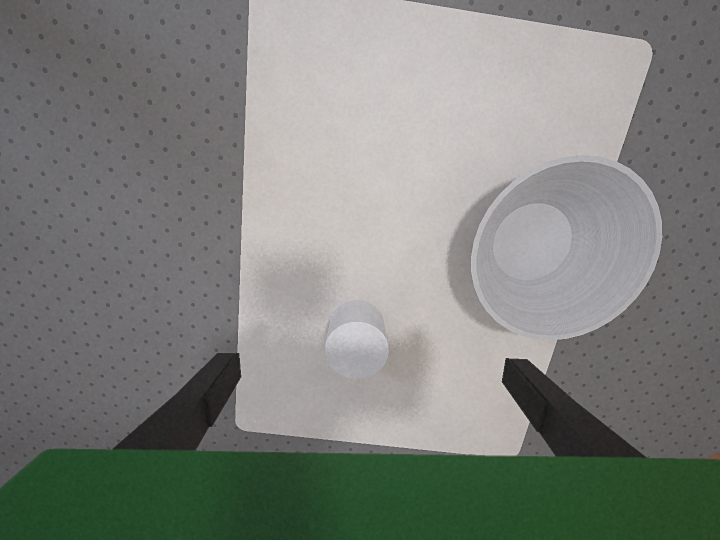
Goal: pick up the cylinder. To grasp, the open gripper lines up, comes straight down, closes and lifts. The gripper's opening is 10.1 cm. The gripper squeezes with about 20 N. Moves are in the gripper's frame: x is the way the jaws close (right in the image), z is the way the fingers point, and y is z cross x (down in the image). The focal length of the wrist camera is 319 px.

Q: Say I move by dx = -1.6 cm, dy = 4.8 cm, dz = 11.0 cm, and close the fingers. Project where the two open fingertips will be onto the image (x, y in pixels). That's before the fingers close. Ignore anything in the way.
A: (276, 338) and (409, 341)

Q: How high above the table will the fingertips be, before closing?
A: 2.2 cm

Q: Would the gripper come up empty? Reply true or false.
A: false

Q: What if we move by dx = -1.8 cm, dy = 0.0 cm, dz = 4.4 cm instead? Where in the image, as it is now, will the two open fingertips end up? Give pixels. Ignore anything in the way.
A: (236, 315) and (432, 319)

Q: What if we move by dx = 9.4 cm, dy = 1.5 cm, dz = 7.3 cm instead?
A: (435, 323) and (597, 326)
